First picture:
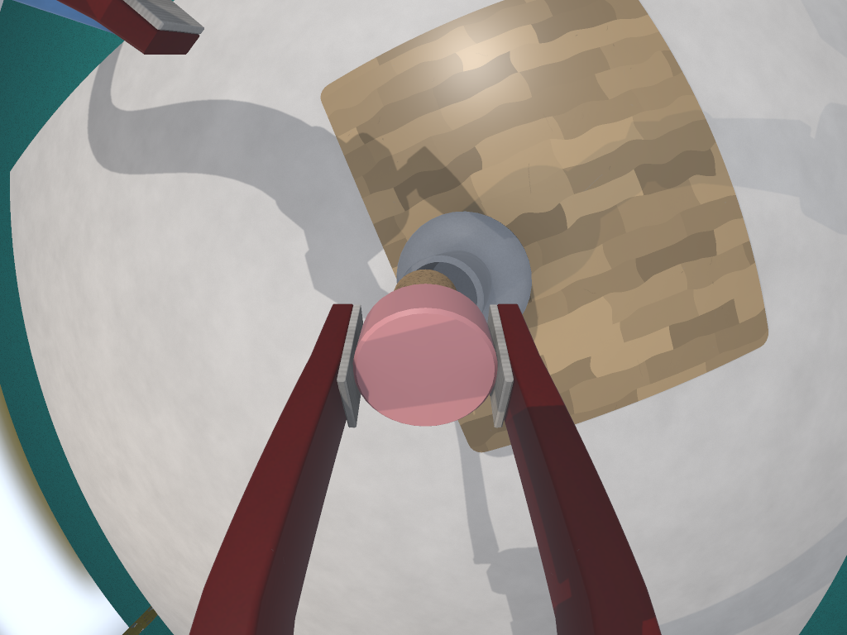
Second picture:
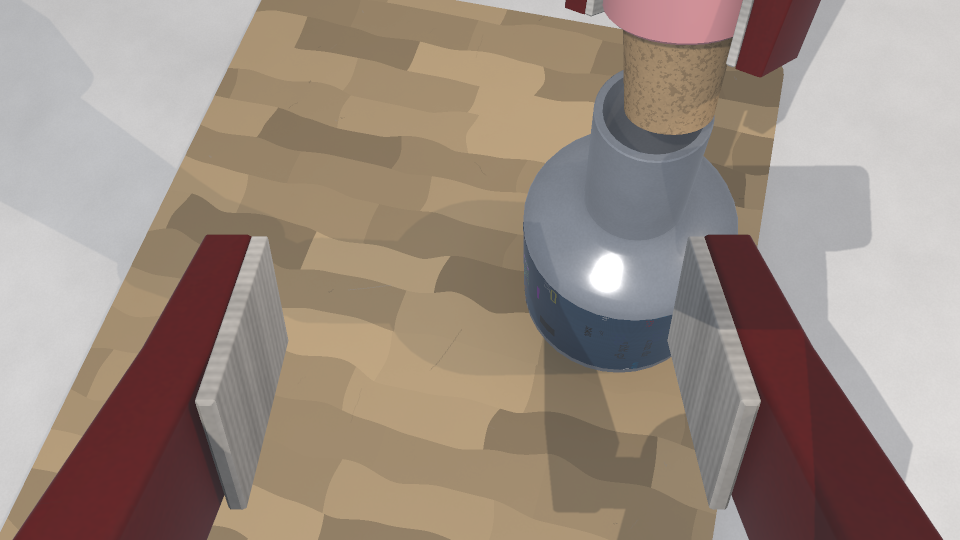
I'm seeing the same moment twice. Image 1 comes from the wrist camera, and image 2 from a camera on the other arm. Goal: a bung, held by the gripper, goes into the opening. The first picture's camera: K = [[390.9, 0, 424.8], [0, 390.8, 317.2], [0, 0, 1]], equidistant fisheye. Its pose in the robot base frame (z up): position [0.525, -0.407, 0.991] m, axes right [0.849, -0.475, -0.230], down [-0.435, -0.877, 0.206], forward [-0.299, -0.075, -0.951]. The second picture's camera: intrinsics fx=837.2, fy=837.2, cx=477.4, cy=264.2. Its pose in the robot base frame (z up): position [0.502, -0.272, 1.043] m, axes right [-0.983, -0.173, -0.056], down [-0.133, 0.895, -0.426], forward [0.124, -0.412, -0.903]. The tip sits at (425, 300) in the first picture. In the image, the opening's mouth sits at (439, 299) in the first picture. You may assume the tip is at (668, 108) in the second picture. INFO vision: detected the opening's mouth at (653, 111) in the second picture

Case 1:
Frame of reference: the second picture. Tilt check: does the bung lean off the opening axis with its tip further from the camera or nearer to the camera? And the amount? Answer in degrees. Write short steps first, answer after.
Tip at (668, 108)
30 mm back along its center line: (681, 5)
If it were straight, that would be at (687, 33)
The difference has a component of 31.8 px further from the camera
At about 3.23 px/mm, that's 31.8 / 3.23 = 9.8 mm
Its back end leans asin(9.8 / 30) = 19° that way, so its tip points nearer to the camera
Answer: Nearer, 19°
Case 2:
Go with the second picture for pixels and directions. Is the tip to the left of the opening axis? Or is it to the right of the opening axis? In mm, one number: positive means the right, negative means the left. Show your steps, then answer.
Tip at (668, 108), opening at (653, 111)
Gap along the axis ≈ 5.4 mm
Pushed straight in, it lands at (666, 120)
Its miss has a component of 13.8 px to the right
Scale that way ≈ 3.66 px/mm
Offset = 13.8 / 3.66 = 3.8 mm
Answer: +3.8
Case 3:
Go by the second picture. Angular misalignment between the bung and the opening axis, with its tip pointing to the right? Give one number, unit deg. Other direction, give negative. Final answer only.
+6
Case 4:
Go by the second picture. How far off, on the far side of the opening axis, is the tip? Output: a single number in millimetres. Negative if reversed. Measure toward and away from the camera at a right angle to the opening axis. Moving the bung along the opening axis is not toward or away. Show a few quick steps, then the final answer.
The second picture: tip at (668, 108), opening at (653, 111)
The first picture: tip at (425, 300), opening at (439, 299)
Let g be the gap along the axis, d the offset away from the second picture's camera, and s the offset to the right in the second picture
s ≈ 3.8 mm
In the second picture it looks 1.4 mm out along the axis: 0.59 g + 0.81 d - 0.01 s = 1.4
In the first picture it looks -3.2 mm across the axis (down is positive): 0.95 d - 0.31 s = -3.2
Solving: g = 5.4 mm, d = -2.1 mm
Answer: -2.1
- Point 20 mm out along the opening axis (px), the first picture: (427, 309)
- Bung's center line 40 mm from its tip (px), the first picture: (425, 361)
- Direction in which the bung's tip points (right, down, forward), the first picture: [0.00, -0.46, 0.89]
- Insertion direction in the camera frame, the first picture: [0.23, -0.21, 0.95]
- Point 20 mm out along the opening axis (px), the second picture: (664, 65)
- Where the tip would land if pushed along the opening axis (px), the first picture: (428, 297)
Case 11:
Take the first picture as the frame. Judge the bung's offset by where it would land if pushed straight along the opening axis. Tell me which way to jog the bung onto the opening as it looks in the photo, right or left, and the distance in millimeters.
Right, 4.3 millimeters
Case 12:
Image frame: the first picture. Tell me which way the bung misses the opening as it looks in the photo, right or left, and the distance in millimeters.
Left, 4.3 millimeters
